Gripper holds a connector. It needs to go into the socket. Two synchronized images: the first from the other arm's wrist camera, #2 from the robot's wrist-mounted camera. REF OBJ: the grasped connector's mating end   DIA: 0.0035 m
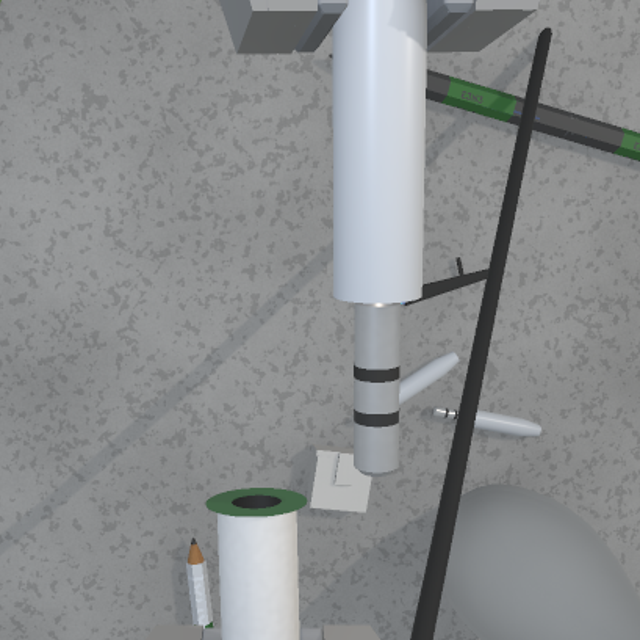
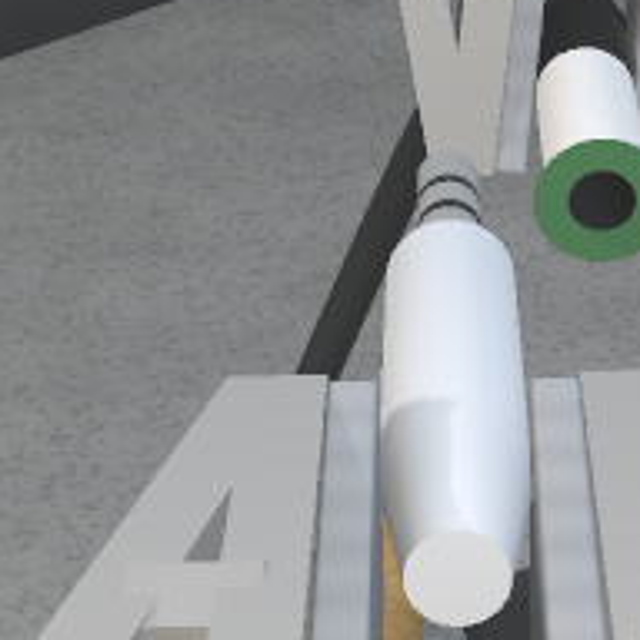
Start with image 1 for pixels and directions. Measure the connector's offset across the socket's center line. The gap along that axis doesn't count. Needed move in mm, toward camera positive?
-1.9 mm
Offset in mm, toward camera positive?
1.9 mm
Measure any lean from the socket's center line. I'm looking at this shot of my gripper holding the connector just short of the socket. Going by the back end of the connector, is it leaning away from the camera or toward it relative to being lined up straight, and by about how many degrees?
Toward the camera, 5°
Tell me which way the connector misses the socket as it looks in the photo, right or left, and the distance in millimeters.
Right, 9.6 millimeters
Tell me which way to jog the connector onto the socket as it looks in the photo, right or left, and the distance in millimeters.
Left, 9.6 millimeters
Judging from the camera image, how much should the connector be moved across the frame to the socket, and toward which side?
9.6 mm toward the left
